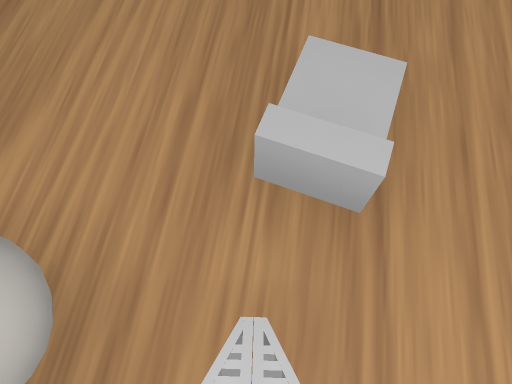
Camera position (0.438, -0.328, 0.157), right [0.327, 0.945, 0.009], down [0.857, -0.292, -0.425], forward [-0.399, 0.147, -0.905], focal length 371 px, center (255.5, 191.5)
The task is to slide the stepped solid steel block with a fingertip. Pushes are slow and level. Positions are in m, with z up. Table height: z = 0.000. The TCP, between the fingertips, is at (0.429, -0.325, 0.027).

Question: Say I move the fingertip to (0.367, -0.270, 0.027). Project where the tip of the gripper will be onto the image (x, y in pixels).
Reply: (328, 137)

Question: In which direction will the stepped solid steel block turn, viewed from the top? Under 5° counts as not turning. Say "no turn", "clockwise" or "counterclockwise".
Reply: no turn
